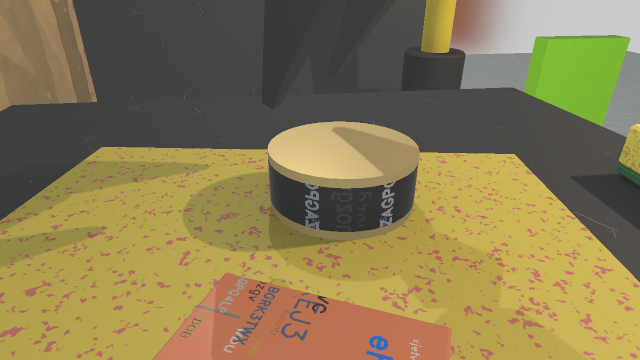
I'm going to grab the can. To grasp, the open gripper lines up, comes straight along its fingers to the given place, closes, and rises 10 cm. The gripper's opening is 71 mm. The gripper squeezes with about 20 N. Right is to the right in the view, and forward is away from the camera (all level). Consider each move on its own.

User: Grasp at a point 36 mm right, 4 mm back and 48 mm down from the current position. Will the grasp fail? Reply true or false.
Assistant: true

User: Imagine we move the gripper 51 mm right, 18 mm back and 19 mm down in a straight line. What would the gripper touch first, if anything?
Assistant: Nothing

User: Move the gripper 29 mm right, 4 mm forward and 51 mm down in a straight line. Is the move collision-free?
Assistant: No

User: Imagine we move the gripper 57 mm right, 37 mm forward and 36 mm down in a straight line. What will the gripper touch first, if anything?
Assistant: The can

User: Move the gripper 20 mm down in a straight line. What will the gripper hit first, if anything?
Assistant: Nothing
